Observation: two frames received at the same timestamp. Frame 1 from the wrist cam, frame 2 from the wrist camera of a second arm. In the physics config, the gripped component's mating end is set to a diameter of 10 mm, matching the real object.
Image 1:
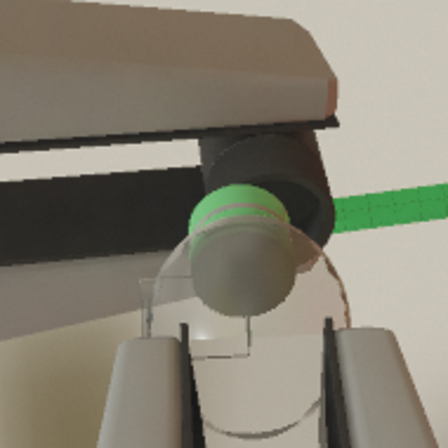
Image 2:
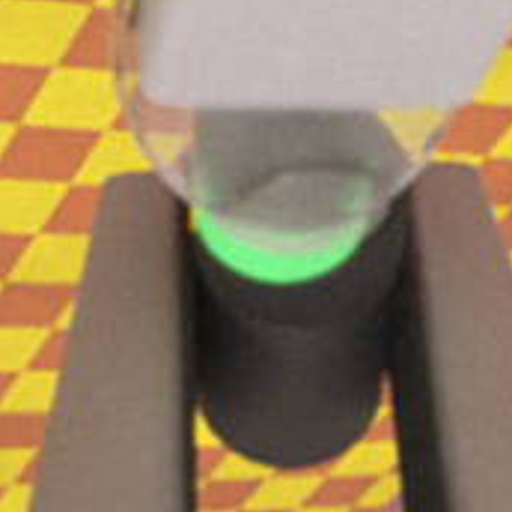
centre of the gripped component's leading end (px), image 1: (239, 224)
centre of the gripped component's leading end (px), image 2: (281, 206)
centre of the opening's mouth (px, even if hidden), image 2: (303, 174)
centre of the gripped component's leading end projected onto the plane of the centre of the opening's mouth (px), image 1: (236, 211)
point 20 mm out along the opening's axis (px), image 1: (298, 348)

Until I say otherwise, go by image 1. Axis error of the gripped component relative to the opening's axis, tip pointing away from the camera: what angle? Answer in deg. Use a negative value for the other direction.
1
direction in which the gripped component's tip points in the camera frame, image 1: [-0.09, -0.47, 0.88]

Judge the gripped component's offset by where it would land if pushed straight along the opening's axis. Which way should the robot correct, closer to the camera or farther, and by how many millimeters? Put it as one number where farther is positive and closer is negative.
+2.3 mm

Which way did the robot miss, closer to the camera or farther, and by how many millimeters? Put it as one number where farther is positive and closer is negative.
-2.3 mm
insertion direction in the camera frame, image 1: [-0.13, -0.48, 0.87]
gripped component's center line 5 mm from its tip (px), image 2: (283, 157)
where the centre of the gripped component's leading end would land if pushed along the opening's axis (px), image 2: (280, 230)
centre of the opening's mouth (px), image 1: (273, 223)

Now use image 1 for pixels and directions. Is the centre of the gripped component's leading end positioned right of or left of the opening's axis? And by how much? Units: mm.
3.5 mm left

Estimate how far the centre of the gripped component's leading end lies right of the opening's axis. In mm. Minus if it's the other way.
-3.5
